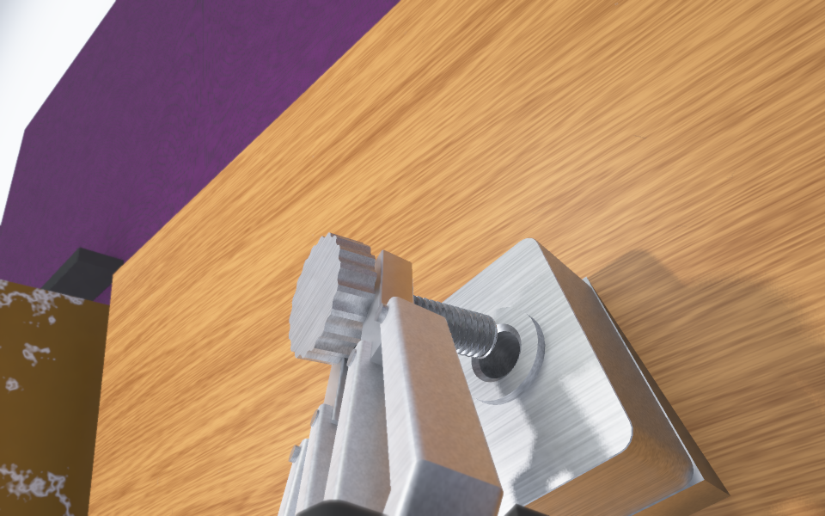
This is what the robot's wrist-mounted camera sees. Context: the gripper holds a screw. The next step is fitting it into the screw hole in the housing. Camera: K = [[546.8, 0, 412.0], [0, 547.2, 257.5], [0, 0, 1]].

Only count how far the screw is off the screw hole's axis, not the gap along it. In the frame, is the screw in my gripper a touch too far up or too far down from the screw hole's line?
up
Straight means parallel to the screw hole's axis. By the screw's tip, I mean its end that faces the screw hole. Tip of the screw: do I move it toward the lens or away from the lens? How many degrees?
Away from the lens, 6.5°
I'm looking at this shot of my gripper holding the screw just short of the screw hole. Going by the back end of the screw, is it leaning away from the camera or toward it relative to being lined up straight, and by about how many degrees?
Away from the camera, 6.5°
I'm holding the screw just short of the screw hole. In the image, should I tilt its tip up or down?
Down
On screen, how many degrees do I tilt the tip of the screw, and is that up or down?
14.6°, down
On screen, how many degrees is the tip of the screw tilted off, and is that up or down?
14.6°, up
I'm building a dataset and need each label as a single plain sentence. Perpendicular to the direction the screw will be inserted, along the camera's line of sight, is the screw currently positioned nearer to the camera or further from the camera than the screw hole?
It is positioned further from the camera.
